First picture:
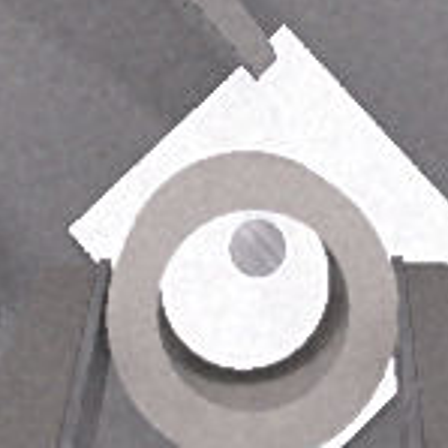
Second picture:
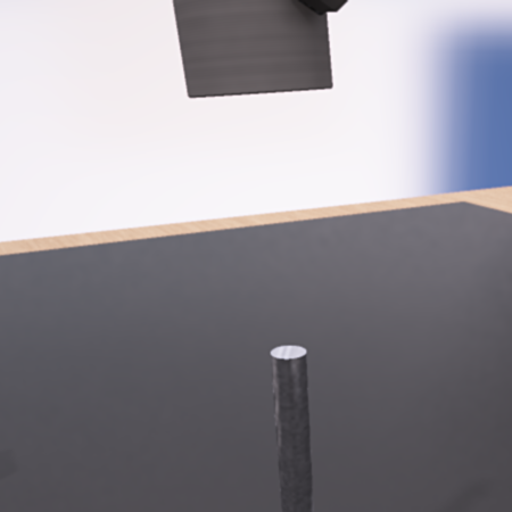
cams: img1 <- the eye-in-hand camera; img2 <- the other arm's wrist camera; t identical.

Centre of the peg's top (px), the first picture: [257, 248]
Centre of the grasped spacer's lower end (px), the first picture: [244, 280]
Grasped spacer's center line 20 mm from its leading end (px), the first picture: [253, 309]
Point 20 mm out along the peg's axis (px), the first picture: [251, 272]
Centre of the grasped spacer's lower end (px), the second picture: [261, 93]
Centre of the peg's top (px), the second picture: [288, 352]
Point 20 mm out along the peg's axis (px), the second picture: [282, 240]
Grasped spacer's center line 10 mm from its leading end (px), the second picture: [252, 18]
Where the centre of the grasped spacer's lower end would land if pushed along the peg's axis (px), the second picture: [278, 355]
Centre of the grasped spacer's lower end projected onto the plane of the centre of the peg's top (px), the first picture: [258, 227]
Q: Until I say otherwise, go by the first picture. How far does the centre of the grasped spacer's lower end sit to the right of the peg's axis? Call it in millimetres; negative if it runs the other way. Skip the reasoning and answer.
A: 0.1
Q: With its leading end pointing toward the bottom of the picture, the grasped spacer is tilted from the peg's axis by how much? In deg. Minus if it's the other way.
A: 1
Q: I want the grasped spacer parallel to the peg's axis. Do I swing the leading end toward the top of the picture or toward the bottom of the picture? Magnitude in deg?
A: Up, 1°
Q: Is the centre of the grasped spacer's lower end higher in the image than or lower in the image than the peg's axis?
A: Higher
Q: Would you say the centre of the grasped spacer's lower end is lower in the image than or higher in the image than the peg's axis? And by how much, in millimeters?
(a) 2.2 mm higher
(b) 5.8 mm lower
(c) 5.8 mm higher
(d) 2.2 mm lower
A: a
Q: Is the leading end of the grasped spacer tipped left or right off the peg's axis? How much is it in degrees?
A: Left, 4°
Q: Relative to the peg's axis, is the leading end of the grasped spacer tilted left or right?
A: Left
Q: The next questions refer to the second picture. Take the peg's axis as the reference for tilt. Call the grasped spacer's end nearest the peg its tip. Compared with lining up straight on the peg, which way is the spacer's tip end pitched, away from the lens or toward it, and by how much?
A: Toward the lens, 2°
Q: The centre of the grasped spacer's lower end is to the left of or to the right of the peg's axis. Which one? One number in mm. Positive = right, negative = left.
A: -1.8
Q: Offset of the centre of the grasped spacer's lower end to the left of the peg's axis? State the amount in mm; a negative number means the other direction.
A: 1.8
